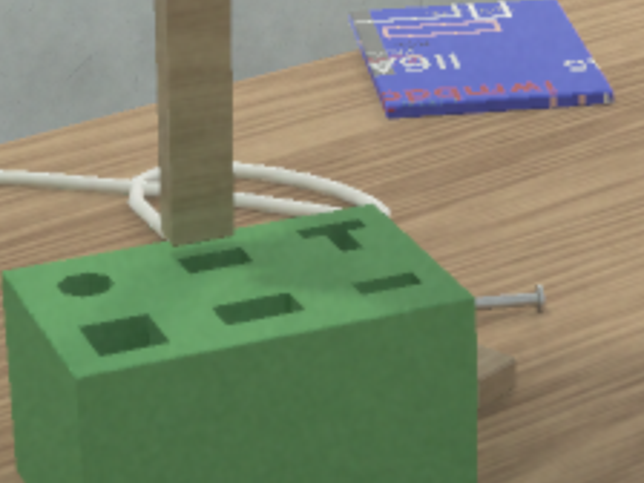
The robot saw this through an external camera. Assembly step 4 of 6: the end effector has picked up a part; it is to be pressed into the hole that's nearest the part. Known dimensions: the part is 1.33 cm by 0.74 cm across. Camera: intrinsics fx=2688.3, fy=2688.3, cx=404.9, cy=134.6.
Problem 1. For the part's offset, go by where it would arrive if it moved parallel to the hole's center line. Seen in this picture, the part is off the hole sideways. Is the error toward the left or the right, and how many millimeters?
Toward the left, 3.4 mm

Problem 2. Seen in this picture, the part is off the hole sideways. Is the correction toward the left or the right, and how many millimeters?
Toward the right, 3.4 mm

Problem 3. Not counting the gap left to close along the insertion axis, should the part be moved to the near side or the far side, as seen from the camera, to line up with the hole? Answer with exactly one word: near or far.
near

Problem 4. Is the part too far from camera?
Yes

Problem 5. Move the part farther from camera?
No

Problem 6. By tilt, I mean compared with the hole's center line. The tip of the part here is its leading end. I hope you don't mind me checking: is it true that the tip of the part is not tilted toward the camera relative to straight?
Yes

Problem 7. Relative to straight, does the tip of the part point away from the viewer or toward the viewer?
away

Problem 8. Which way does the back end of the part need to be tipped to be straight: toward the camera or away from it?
The back end needs to be tipped away from the camera.
